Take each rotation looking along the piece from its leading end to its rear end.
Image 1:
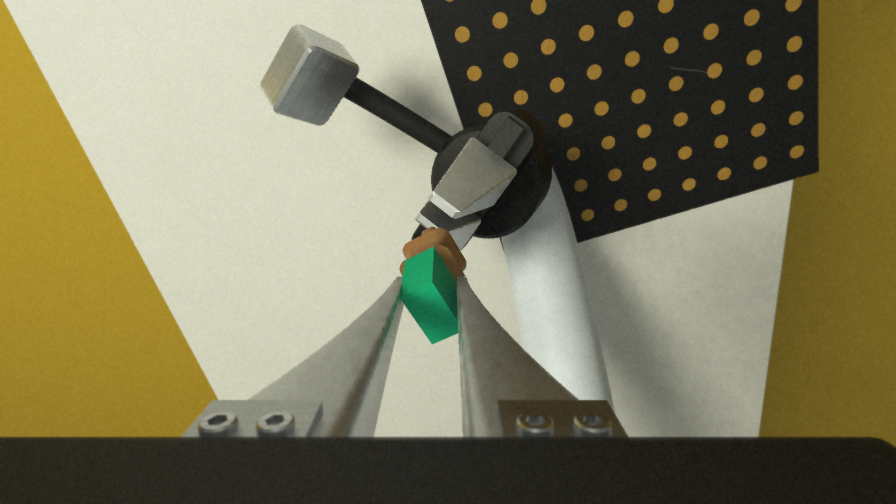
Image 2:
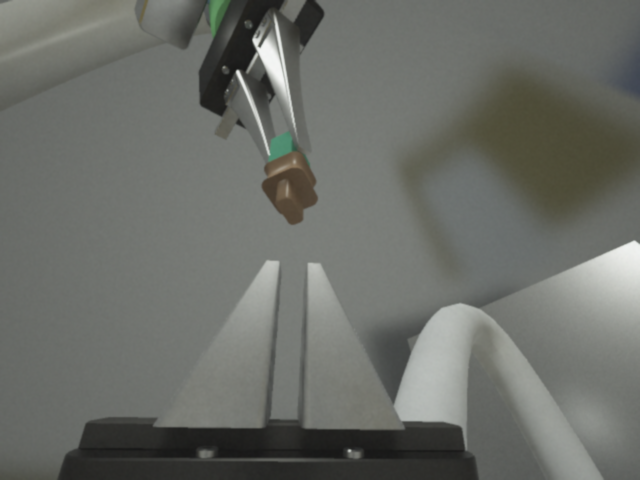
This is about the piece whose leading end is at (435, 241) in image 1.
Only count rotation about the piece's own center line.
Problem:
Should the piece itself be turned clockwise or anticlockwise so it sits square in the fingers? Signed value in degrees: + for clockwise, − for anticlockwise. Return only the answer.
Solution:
-28
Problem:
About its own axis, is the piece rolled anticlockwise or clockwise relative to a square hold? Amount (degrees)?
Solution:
28° clockwise
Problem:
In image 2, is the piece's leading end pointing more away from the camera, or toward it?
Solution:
Toward
